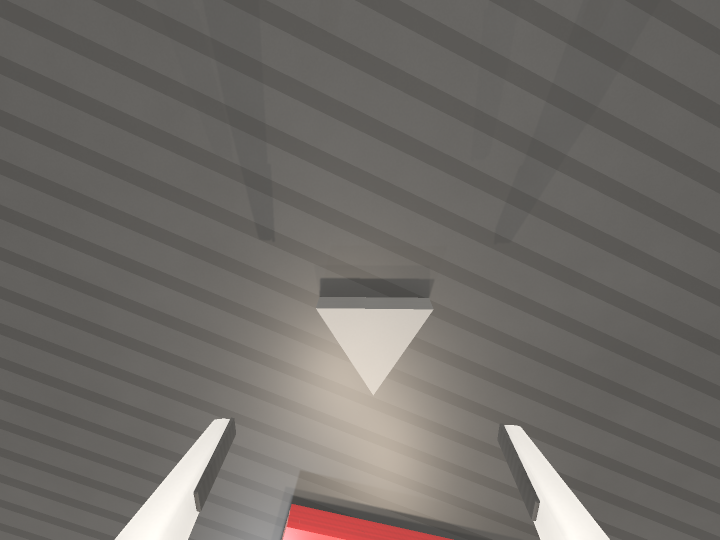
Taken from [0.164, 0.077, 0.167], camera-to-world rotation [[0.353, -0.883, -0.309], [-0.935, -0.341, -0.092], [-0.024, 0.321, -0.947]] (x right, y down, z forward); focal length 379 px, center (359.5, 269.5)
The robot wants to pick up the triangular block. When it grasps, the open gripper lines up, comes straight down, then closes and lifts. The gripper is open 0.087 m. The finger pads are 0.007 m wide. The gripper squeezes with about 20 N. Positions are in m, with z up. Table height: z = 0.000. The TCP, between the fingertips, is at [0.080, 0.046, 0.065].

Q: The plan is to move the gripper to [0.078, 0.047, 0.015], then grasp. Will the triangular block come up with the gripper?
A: No.

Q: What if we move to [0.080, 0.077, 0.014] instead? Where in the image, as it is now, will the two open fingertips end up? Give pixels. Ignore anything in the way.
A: [206, 325] and [399, 328]

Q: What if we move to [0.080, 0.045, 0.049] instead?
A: [251, 395] and [485, 400]

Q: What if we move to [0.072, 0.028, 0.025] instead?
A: [299, 386] and [497, 390]

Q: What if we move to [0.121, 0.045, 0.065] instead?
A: [272, 322] and [565, 327]

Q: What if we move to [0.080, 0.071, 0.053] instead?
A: [179, 381] and [424, 386]
